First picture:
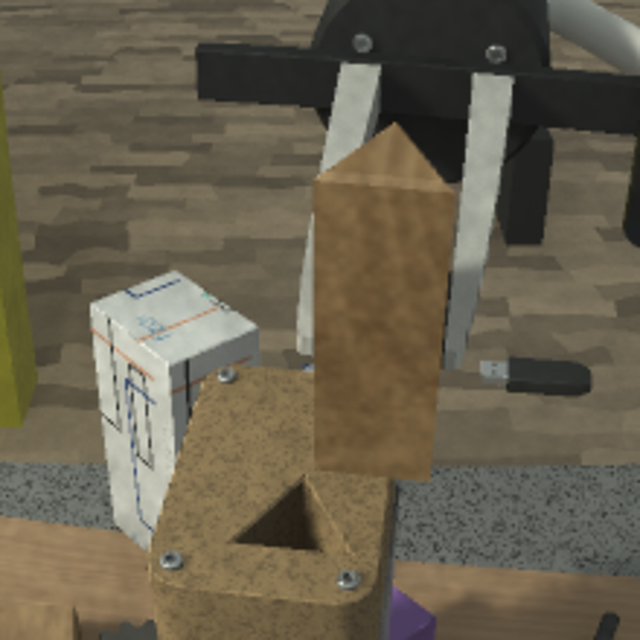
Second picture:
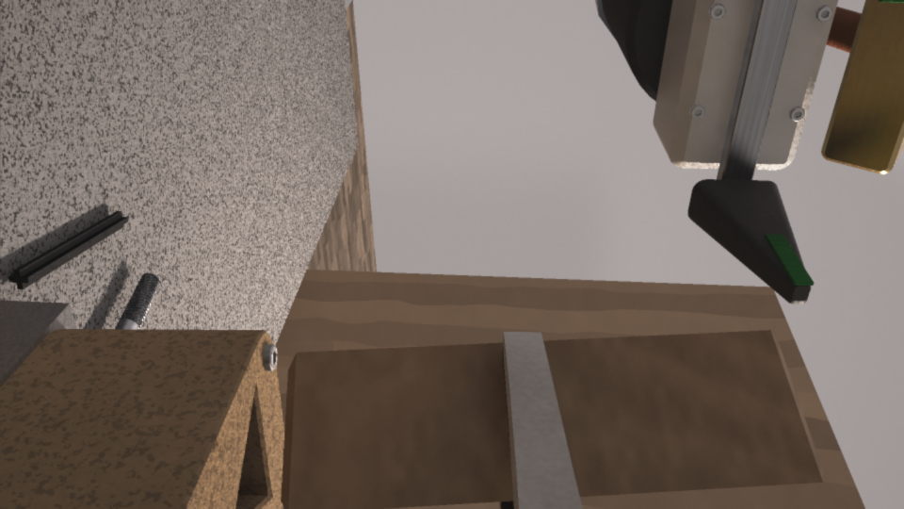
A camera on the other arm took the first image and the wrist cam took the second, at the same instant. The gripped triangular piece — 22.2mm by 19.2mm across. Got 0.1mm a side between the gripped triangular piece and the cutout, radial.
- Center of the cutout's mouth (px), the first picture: (295, 522)
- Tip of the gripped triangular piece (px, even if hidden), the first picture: (375, 455)
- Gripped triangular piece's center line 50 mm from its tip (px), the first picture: (384, 256)
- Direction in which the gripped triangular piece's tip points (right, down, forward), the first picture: [-0.01, 0.76, 0.65]
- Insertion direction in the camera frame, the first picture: [-0.02, 0.82, 0.57]
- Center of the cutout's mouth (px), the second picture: (254, 471)
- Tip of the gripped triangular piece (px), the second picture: (290, 447)
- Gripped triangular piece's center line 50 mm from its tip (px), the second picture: (648, 427)
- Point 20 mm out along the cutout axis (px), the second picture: (380, 472)
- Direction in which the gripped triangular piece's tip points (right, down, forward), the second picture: [-1.00, 0.04, -0.06]
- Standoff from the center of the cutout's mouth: 9.4 mm
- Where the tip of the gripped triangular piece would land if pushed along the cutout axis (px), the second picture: (222, 446)
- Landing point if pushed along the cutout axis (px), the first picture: (374, 489)

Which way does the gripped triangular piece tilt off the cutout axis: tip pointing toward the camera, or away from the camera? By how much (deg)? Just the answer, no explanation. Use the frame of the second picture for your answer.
Toward, 4°

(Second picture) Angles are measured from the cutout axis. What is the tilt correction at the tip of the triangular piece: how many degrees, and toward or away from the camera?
4° away from the camera

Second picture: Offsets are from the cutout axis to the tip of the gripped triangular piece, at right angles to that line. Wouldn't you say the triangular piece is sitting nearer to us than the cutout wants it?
Yes

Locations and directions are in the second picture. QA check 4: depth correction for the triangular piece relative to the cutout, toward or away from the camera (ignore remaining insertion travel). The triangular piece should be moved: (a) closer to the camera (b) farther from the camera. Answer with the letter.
b

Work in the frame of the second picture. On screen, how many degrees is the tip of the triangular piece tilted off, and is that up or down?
4°, down

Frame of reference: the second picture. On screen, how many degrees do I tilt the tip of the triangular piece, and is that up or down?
4°, up

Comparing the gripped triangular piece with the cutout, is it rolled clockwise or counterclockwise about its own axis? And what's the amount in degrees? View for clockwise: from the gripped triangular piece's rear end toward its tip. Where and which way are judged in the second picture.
Clockwise, 1°

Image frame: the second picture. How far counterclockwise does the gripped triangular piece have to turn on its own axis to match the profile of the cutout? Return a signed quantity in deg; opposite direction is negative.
1

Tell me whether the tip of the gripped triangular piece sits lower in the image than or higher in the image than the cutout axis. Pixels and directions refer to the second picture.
Higher

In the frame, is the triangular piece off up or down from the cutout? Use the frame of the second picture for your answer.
up

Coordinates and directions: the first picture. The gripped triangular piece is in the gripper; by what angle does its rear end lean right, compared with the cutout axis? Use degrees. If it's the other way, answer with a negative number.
0

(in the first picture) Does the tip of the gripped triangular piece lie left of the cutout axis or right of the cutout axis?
Right

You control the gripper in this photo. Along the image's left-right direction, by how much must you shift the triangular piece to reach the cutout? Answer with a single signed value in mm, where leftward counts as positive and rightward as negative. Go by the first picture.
+15.6 mm
